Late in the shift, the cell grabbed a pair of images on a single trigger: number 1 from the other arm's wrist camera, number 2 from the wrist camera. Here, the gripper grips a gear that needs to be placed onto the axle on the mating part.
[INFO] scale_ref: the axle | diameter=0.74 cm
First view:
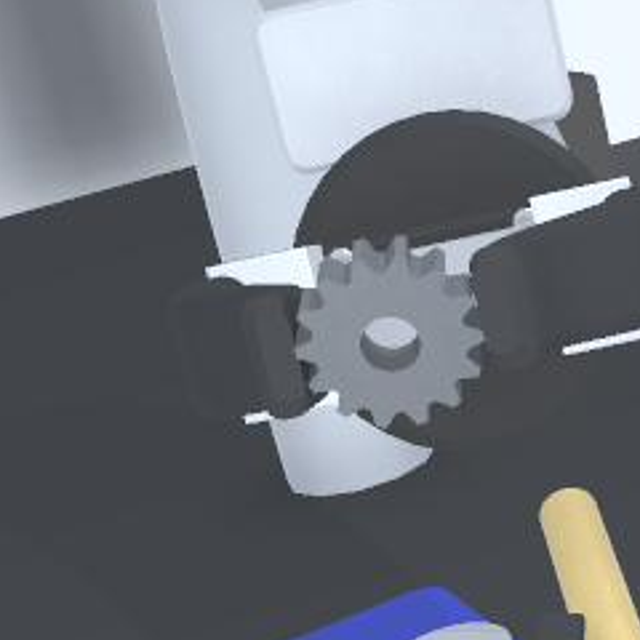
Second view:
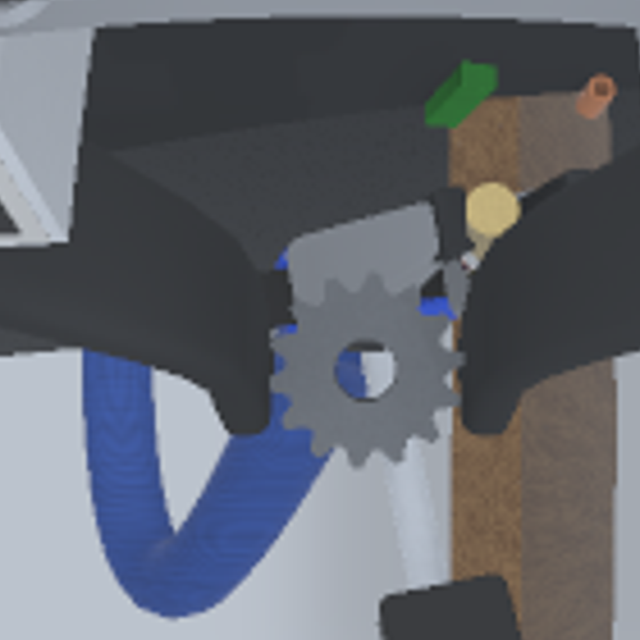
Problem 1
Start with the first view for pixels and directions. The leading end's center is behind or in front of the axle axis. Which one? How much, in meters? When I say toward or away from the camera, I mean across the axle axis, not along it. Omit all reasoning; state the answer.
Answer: In front, 0.0221 m
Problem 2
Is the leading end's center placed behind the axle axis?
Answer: No
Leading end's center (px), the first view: (390, 344)
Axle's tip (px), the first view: (568, 513)
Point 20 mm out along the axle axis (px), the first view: (544, 441)
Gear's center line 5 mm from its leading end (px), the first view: (391, 328)
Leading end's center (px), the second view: (365, 369)
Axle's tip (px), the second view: (492, 209)
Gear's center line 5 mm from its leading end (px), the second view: (365, 370)
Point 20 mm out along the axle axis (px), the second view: (494, 191)
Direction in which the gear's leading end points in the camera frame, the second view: [0.00, -0.24, 0.97]
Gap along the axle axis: 0.0147 m
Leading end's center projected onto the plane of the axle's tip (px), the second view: (376, 365)
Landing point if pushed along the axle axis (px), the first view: (400, 395)
